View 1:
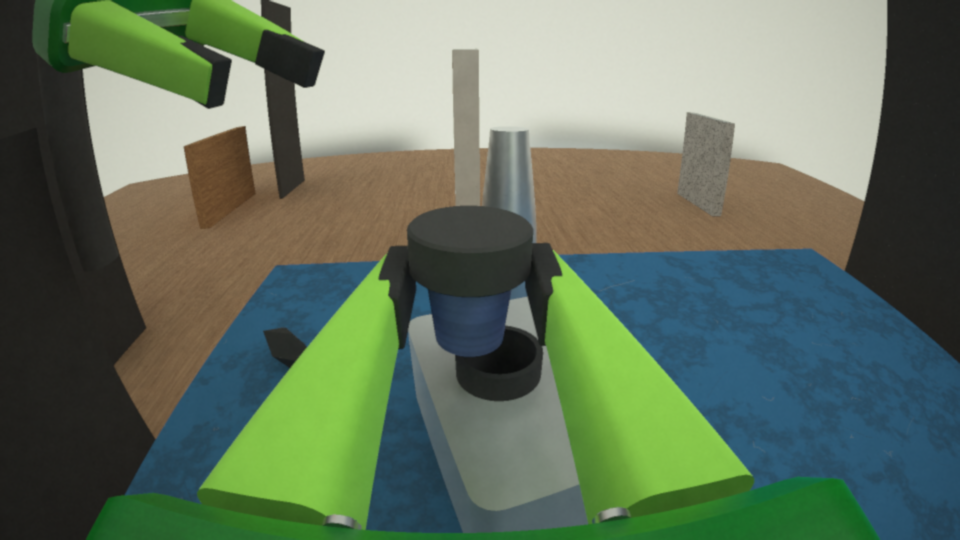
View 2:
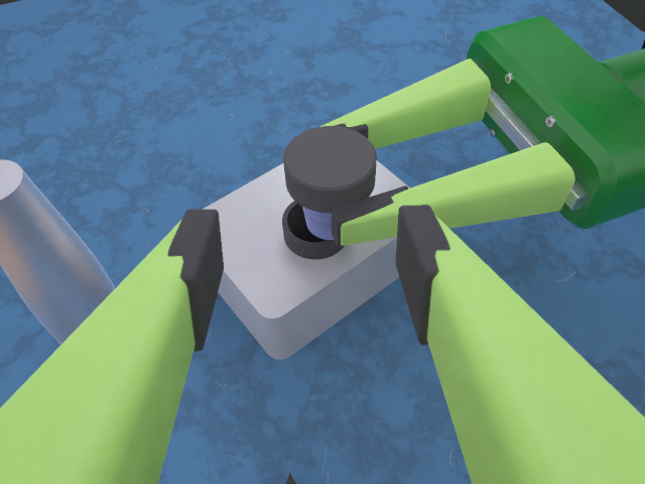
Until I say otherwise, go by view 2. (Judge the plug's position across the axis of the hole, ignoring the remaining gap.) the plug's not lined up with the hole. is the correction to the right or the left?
to the left
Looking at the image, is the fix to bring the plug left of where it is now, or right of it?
The fix is to bring it left.
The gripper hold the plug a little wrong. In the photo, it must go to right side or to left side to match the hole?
Left side
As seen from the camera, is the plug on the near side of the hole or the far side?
near
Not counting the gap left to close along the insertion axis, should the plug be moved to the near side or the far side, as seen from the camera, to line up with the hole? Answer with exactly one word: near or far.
far
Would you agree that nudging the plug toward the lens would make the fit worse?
Yes
